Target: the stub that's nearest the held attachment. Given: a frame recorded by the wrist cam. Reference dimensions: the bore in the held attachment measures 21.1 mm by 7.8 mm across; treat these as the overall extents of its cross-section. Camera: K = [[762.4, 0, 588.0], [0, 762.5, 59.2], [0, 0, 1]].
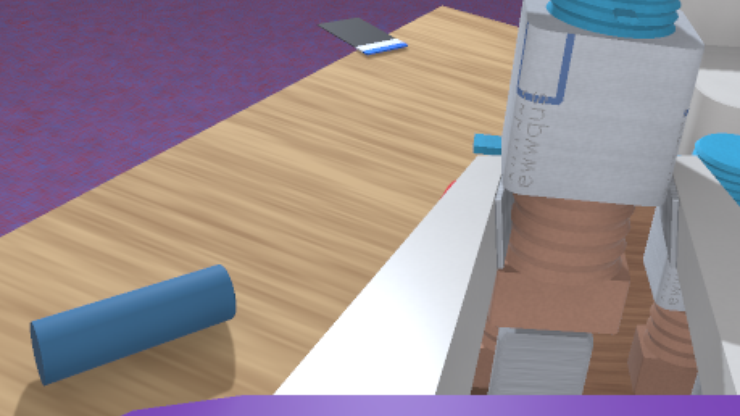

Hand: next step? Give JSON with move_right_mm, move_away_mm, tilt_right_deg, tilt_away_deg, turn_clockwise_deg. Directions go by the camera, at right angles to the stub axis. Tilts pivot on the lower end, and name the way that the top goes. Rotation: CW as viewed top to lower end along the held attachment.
{"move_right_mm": -0.1, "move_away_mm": 0.5, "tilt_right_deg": 0, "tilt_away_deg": 0, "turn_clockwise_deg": 0}

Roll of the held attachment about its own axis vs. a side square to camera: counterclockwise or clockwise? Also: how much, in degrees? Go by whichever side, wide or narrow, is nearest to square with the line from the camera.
12° counterclockwise

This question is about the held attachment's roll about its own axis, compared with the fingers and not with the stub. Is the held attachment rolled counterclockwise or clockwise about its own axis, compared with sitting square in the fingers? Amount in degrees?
6° counterclockwise

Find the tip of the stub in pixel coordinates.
(547, 329)

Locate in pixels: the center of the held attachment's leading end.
(552, 309)

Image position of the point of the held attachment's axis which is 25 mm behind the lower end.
(573, 204)

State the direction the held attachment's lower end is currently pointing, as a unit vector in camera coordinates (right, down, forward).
[-0.18, 0.91, 0.37]

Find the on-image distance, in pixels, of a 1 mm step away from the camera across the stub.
3.4

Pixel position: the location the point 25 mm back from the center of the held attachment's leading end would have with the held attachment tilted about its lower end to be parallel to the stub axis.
(573, 204)

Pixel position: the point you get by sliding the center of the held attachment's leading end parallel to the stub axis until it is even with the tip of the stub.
(547, 331)

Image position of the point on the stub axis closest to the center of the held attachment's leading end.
(552, 308)
